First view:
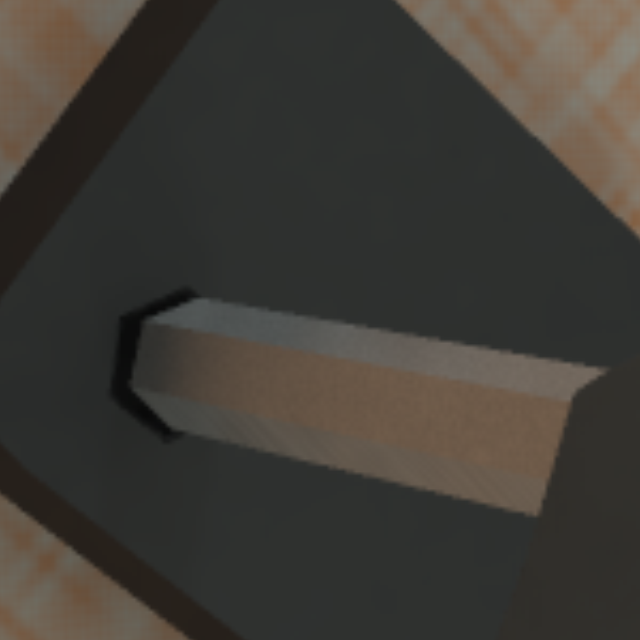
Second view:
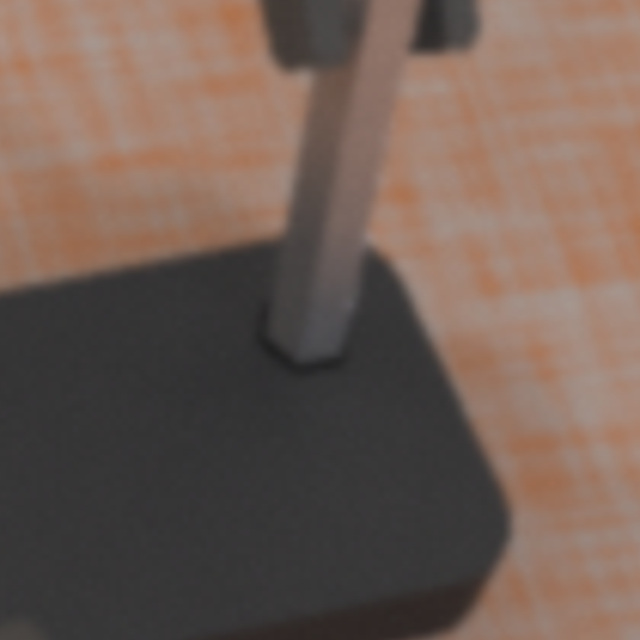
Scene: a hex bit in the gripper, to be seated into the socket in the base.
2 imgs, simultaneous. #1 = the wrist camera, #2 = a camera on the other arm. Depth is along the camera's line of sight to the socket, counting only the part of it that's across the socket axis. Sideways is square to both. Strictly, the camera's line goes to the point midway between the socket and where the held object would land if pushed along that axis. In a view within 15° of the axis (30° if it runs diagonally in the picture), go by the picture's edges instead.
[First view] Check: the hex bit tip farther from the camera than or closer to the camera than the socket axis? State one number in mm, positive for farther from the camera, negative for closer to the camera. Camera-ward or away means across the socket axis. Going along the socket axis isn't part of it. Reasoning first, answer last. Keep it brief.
The first view: tip at (181, 362), socket at (177, 365)
The second view: tip at (306, 329), socket at (303, 332)
Let g be the gap along the axis, d the offset away from the first view's camera, and s the offset downward in the first view
s ≈ -0.2 mm
In the first view it looks 0.2 mm out along the axis: 0.45 g + 0.89 d = 0.2
In the second view it looks 0.4 mm out along the axis: 0.58 g - 0.77 d + 0.25 s = 0.4
Solving: g = 0.6 mm, d = -0.1 mm
Final answer: -0.1

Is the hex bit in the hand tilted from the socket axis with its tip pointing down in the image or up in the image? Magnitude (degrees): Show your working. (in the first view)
Tip at (181, 362)
30 mm back along its center line: (464, 421)
If it were straight, that would be at (423, 383)
The difference has a component of 33.8 px down in the image
At about 17.38 px/mm, that's 33.8 / 17.38 = 1.9 mm
Its rear end leans asin(1.9 / 30) = 4° that way, so its tip points up in the image
Final answer: 4 degrees up

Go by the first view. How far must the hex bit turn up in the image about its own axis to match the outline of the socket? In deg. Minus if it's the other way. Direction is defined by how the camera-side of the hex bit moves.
-4

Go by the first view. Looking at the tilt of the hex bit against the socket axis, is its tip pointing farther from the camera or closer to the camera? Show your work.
If it were straight, the hex bit would be seen about 27° from end-on
It's seen about 33° from end-on
Its rear end leans 33 - 27 = 6° farther from the camera, so its tip points closer to the camera
Final answer: Closer

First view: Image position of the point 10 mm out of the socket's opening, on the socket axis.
(250, 371)

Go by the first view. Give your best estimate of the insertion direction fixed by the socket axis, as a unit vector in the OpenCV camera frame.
[-0.61, -0.02, 0.79]

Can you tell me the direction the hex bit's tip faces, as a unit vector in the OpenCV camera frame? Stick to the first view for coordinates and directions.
[-0.68, -0.10, 0.72]

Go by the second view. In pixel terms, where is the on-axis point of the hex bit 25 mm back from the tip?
(334, 192)

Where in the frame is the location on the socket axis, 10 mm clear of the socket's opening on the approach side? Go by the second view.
(326, 276)

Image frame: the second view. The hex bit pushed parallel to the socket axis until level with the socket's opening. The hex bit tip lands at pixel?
(305, 332)

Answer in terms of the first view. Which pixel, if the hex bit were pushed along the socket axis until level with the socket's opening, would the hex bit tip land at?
(176, 362)

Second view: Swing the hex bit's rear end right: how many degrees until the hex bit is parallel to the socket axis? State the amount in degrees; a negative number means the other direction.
5
